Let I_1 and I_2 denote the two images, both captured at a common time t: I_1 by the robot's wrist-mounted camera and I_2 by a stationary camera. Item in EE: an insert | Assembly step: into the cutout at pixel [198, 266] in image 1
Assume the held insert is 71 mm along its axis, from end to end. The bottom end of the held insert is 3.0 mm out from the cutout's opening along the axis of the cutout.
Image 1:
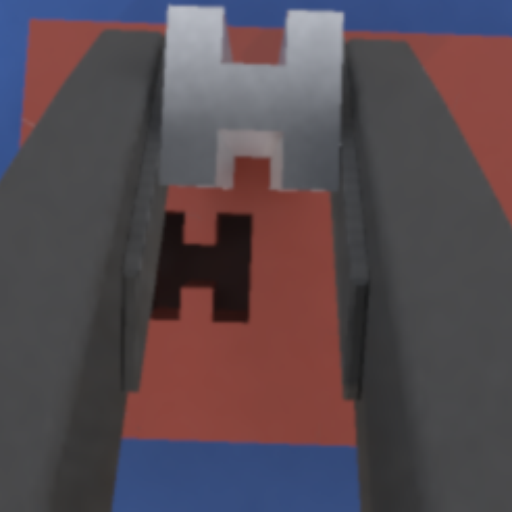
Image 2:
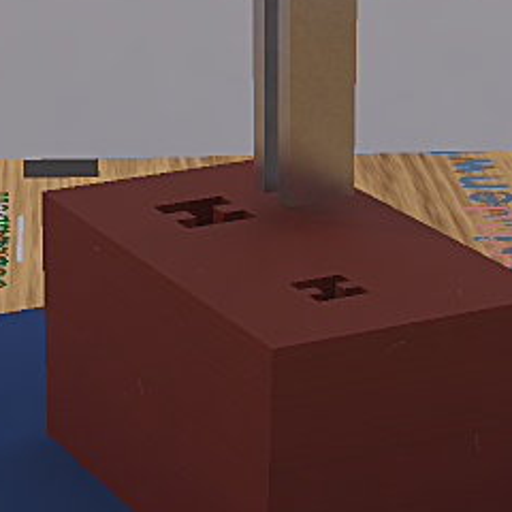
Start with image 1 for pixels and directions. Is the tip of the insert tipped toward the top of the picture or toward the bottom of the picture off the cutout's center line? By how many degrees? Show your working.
Tip at (253, 137)
50 mm back along its center line: (252, 114)
If it were straight, that would be at (256, 96)
The difference has a component of 18.1 px toward the bottom of the picture
At about 12.54 px/mm, that's 18.1 / 12.54 = 1.4 mm
Its rear end leans asin(1.4 / 50) = 2° that way, so its tip points toward the top of the picture
Final answer: up, 2°
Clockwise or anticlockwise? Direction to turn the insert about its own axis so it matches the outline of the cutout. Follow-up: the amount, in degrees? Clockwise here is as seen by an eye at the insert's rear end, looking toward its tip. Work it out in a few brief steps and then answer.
Across its tip, its midline runs from (203, 136) to (303, 139)
Matched to the cutout, that would run from (203, 136) to (303, 139)
So it's rolled about 0°
Final answer: 0°
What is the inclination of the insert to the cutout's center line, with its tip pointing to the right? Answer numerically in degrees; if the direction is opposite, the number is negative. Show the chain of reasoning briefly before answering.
Tip at (253, 137)
50 mm back along its center line: (252, 114)
If it were straight, that would be at (256, 96)
The difference has a component of 3.2 px to the left
At about 12.43 px/mm, that's 3.2 / 12.43 = 0.3 mm
Its rear end leans asin(0.3 / 50) = 0° that way
Final answer: 0
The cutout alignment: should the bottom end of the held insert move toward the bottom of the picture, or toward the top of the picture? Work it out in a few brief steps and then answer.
Tip at (253, 137), cutout at (198, 266)
Gap along the axis ≈ 3.0 mm
Pushed straight in, it lands at (253, 139)
Its miss has a component of 126.4 px toward the top of the picture
Scale that way ≈ 8.76 px/mm
Offset = 126.4 / 8.76 = 14.4 mm
Final answer: down
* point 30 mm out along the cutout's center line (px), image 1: (187, 273)
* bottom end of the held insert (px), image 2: (303, 190)
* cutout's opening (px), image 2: (204, 211)
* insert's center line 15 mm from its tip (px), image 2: (304, 97)
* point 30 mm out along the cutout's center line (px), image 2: (206, 22)
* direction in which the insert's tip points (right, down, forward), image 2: [0.04, 0.88, 0.46]
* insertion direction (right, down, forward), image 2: [0.01, 0.89, 0.46]
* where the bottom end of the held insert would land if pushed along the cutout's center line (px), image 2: (302, 209)
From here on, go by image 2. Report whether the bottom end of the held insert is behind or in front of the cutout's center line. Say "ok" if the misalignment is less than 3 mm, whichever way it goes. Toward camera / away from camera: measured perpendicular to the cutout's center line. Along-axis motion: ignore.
ok
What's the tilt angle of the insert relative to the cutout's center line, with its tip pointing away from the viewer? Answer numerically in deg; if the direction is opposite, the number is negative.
1
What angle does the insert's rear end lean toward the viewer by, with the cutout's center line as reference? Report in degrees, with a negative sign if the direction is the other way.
1
